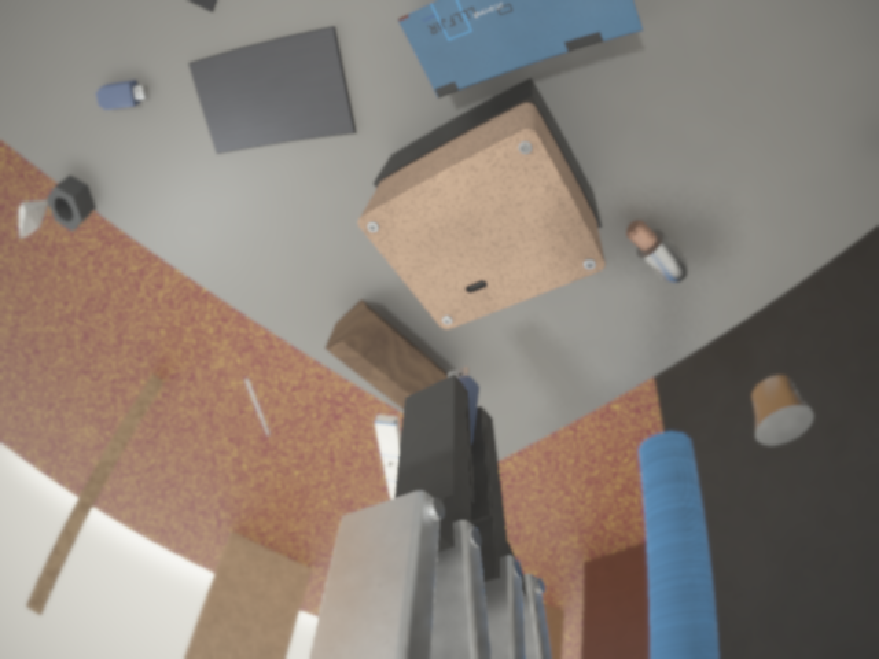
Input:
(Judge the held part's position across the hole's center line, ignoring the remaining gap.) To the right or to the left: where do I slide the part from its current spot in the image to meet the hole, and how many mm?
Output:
To the right, 1.1 mm
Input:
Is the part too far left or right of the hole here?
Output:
left
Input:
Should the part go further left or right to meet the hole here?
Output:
right
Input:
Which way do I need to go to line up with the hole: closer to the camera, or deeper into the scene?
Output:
Closer to the camera.
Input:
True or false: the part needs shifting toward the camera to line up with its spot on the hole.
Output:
True
